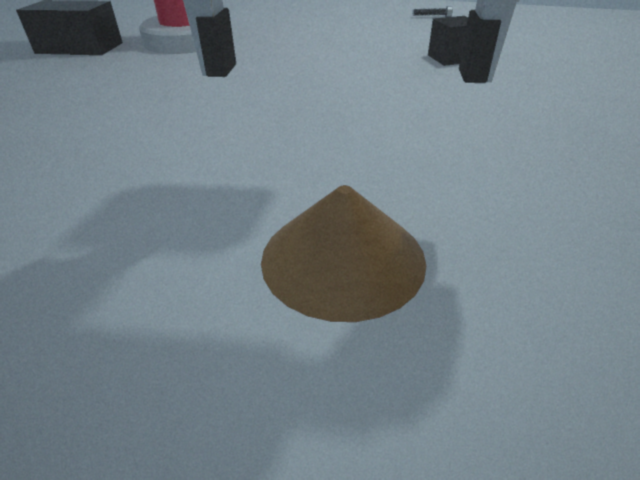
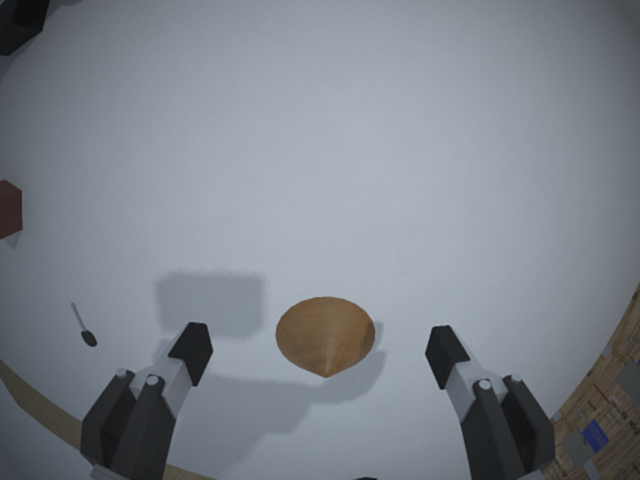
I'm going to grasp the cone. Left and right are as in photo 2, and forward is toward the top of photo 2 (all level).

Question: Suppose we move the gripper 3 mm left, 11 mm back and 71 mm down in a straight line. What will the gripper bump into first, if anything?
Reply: The table
